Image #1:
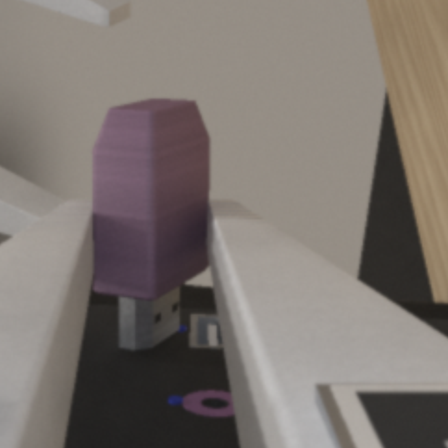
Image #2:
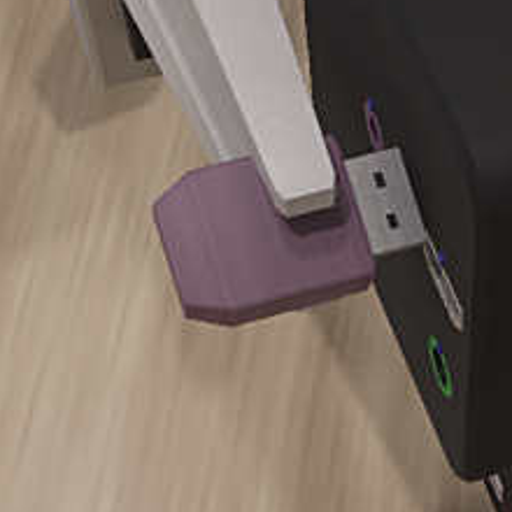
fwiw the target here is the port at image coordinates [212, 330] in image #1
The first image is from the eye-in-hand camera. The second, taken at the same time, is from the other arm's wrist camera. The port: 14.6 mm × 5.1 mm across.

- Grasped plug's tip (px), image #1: x=153, y=337
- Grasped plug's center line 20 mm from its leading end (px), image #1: x=153, y=210
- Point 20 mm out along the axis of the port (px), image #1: x=217, y=210
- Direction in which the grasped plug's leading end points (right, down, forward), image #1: [0.00, 0.99, 0.17]
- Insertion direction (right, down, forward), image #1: [-0.03, 0.98, 0.17]
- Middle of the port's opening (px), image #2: x=442, y=281
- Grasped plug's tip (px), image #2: x=411, y=197
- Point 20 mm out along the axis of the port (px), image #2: x=314, y=319
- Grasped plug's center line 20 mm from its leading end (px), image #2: x=279, y=232
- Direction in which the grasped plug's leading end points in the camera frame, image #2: [0.94, -0.29, 0.19]
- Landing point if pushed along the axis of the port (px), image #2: x=421, y=195
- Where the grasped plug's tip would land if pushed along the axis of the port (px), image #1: x=153, y=346

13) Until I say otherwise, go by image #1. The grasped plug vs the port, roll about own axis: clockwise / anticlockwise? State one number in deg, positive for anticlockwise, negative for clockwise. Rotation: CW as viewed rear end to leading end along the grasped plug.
-24

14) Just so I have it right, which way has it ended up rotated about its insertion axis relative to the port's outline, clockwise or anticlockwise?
Clockwise

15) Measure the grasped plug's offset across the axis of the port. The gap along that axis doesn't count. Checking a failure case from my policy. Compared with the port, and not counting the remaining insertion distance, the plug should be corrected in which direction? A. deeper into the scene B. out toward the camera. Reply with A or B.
A

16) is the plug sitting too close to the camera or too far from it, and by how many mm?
too close to the camera, 8.9 mm

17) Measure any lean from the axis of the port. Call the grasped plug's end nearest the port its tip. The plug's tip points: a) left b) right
b
